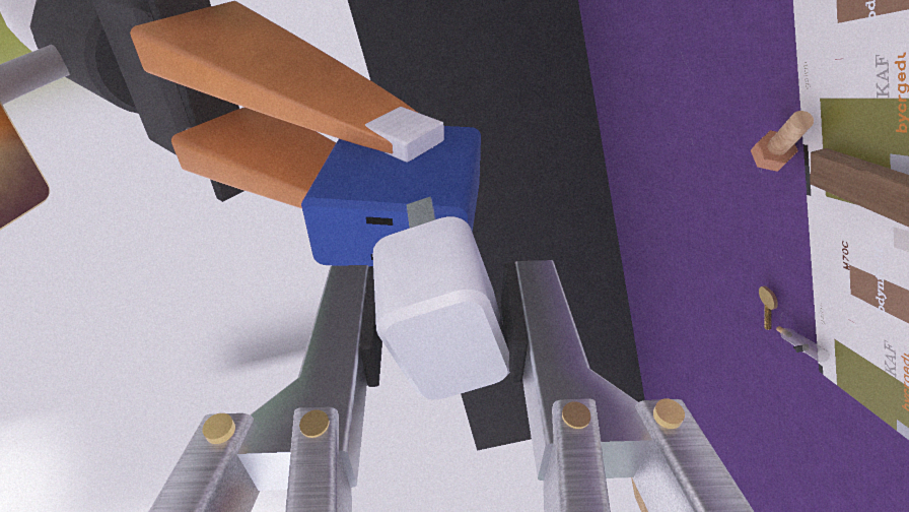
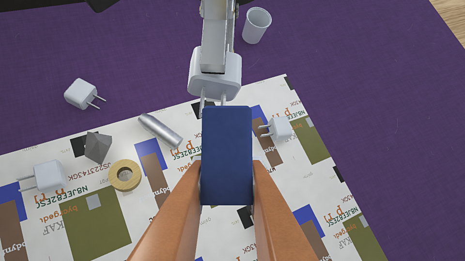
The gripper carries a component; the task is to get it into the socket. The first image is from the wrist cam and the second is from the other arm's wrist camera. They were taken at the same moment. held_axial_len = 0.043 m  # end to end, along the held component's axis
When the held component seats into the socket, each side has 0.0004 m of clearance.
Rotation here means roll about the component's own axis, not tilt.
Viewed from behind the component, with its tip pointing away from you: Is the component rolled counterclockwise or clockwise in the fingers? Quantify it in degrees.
Counterclockwise, 16.5 deg

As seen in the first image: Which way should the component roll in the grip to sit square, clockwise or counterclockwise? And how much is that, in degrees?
Clockwise, 16.5 deg

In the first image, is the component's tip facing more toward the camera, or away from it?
Away
